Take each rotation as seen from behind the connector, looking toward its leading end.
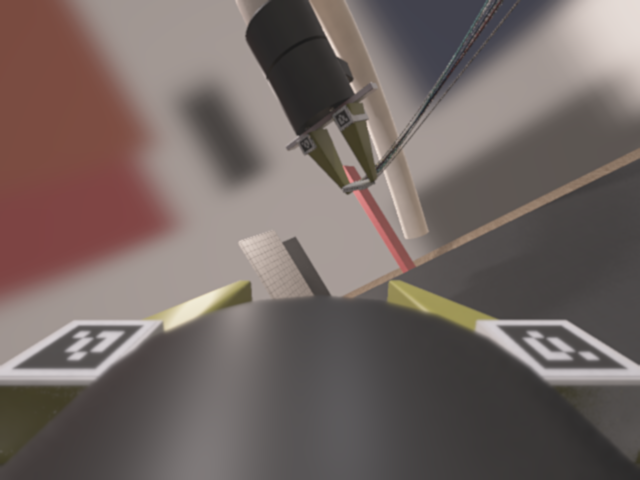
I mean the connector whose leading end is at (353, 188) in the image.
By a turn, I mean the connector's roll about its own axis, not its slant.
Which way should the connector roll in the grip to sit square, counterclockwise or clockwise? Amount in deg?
15.9° clockwise
